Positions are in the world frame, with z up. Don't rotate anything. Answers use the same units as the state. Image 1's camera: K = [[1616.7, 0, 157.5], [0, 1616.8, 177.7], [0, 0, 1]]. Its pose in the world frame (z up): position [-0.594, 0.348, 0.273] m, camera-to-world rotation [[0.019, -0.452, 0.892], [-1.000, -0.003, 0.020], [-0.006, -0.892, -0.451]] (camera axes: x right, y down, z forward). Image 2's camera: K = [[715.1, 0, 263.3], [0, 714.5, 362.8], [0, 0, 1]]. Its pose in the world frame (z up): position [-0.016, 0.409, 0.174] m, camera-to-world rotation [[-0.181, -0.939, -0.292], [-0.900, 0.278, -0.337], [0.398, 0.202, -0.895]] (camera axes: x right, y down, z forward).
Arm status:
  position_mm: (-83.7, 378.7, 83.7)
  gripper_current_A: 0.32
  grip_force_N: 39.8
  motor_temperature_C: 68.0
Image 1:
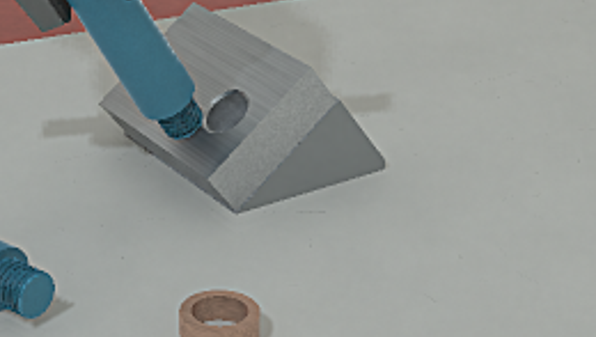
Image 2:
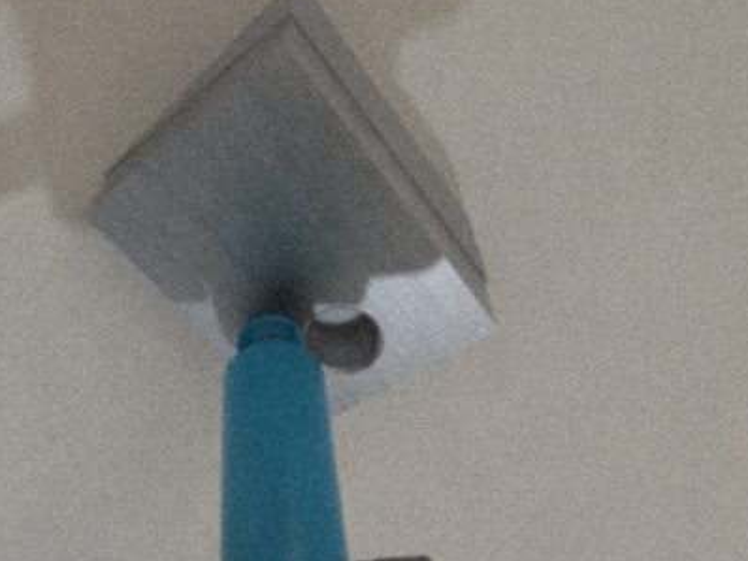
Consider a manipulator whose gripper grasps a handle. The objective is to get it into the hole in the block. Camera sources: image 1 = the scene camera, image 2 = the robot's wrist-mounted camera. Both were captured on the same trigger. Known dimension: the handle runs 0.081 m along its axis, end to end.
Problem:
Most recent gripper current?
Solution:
0.32 A
